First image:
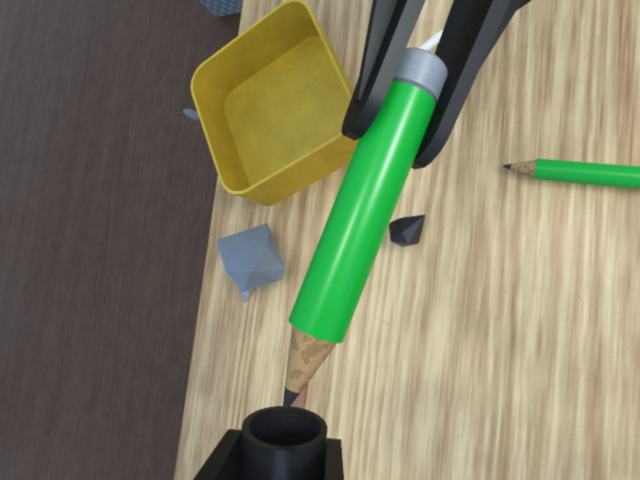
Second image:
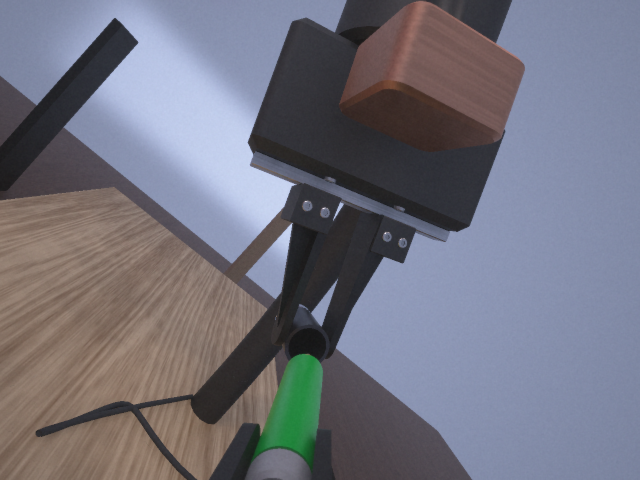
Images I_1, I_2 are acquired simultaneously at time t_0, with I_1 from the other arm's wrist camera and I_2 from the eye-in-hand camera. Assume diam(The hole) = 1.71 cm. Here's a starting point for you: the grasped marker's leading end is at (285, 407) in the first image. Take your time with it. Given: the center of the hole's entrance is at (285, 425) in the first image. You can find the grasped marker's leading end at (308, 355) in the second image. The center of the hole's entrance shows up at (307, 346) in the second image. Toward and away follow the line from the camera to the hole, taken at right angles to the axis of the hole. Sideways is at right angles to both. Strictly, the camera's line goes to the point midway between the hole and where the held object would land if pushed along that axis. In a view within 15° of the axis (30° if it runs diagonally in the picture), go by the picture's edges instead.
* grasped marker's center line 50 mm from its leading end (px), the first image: (360, 215)
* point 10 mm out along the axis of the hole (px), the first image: (288, 383)
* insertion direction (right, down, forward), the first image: [-0.07, 1.00, 0.02]
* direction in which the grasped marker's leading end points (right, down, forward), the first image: [-0.36, 0.93, 0.00]
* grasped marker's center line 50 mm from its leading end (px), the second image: (295, 410)
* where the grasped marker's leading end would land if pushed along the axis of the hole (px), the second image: (306, 352)
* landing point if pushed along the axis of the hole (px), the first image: (284, 420)
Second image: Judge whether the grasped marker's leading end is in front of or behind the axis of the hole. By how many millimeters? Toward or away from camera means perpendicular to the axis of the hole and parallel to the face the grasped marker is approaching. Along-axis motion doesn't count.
behind, 2.0 mm
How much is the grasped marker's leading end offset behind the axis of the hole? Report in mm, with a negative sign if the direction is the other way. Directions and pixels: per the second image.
+2.0
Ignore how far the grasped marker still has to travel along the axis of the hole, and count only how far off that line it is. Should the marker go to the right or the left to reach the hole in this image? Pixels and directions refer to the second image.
The right
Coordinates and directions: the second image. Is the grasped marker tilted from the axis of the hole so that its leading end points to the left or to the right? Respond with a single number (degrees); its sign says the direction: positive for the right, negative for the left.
+13
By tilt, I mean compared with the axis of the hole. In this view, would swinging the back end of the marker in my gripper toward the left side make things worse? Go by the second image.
Yes
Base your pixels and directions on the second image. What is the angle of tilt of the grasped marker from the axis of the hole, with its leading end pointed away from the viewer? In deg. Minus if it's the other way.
+12
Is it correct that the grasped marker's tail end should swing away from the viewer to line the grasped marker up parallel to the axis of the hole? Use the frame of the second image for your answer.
yes
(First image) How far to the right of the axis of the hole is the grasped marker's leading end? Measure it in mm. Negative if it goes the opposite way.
-0.2
